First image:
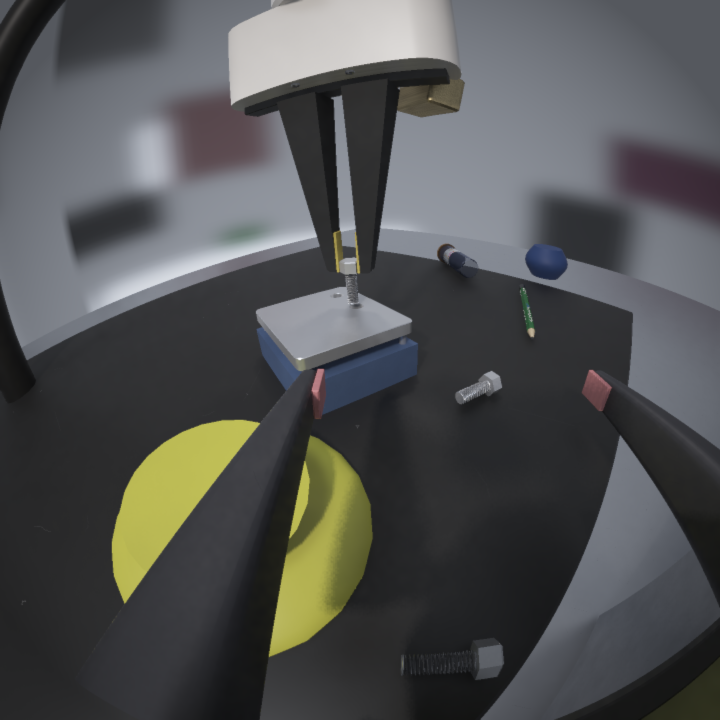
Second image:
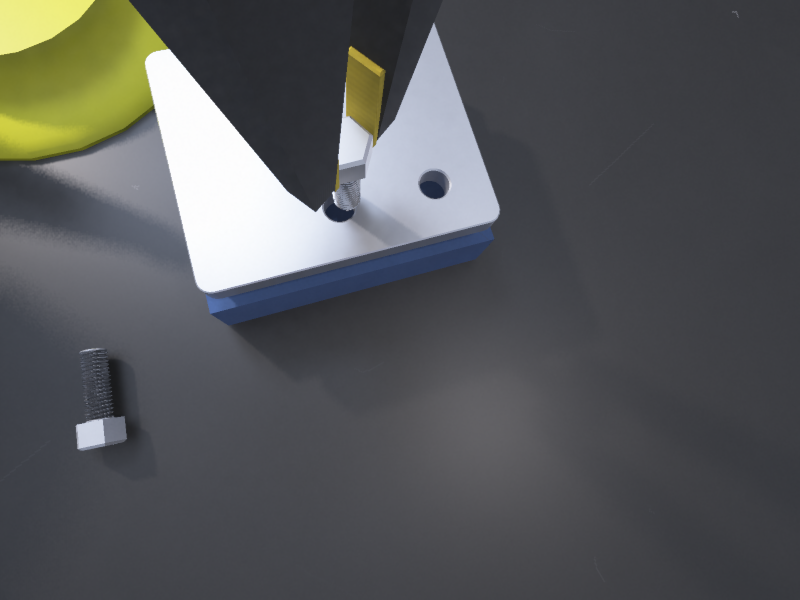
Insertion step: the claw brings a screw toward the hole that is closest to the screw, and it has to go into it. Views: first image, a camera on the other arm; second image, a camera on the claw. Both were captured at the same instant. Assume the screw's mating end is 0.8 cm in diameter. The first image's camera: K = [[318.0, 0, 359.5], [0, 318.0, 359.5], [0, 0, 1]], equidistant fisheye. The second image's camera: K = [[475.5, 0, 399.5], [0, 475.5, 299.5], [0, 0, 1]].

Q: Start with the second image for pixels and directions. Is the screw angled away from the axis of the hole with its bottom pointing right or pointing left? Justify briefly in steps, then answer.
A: Bottom at [347, 198]
30 mm back along its center line: [342, 142]
If it were straight, that would be at [347, 143]
The difference has a component of 5.2 px left
At about 4.45 px/mm, that's 5.2 / 4.45 = 1.2 mm
Its upper end leans asin(1.2 / 30) = 2° that way, so its bottom points right
Answer: Right
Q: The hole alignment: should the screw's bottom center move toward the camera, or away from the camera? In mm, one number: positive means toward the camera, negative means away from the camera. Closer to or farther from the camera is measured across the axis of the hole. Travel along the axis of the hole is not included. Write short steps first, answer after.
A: The second image: bottom at [347, 198], hole at [339, 206]
The first image: bottom at [353, 302], hole at [356, 306]
Let g be the gap along the axis, d the offset away from the second image's camera, and s the offset to the right in the second image
s ≈ 2.2 mm
In the second image it looks 2.3 mm out along the axis: 0.39 g + 0.92 d - 0.02 s = 2.3
In the first image it looks 2.8 mm out along the axis: 0.93 g - 0.09 d + 0.35 s = 2.8
Solving: g = 2.3 mm, d = 1.6 mm
Answer: 1.6
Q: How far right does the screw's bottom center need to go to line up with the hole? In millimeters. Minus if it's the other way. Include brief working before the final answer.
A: Bottom at [347, 198], hole at [339, 206]
Gap along the axis ≈ 2.4 mm
Pushed straight in, it lands at [347, 201]
Its miss has a component of 7.6 px right
Scale that way ≈ 3.45 px/mm
Offset = 7.6 / 3.45 = 2.2 mm
Answer: -2.2
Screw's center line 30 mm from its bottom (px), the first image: [349, 260]
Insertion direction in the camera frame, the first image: [0.06, 0.85, 0.52]
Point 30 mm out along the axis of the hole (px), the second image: [338, 154]
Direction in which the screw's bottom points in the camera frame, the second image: [-0.07, 0.21, 0.97]
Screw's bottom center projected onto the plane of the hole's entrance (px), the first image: [353, 305]
